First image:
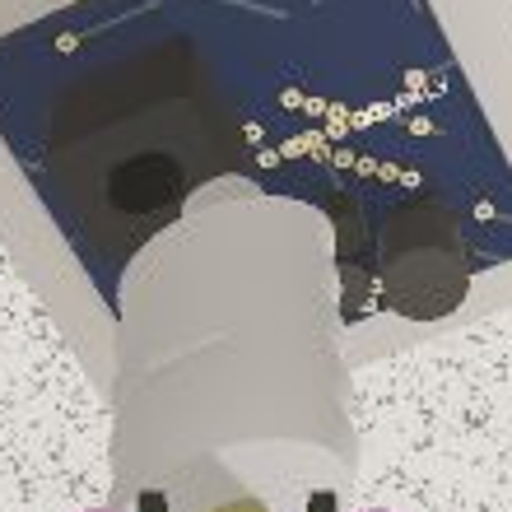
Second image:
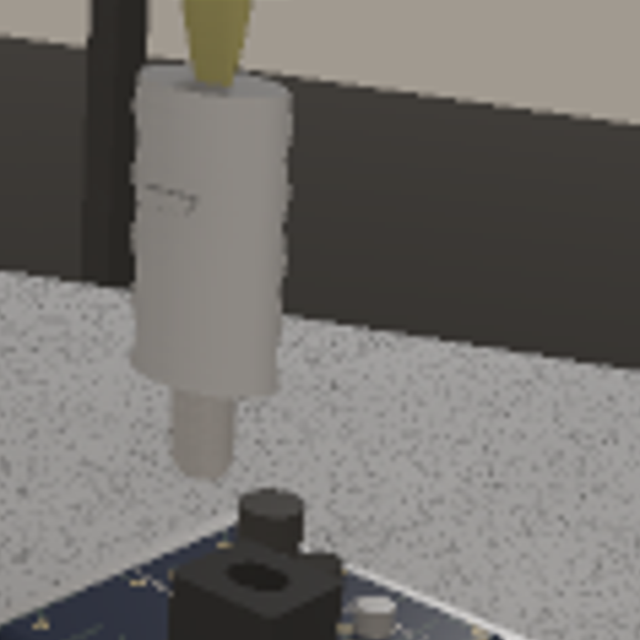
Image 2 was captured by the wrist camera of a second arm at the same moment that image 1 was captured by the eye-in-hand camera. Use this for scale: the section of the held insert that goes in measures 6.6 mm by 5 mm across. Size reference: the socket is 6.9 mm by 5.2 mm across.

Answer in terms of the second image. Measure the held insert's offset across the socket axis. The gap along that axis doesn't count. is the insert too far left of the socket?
yes
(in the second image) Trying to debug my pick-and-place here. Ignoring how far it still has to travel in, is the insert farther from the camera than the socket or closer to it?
Farther
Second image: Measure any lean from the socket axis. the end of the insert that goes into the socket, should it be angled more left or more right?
left
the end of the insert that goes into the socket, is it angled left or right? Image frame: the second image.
right
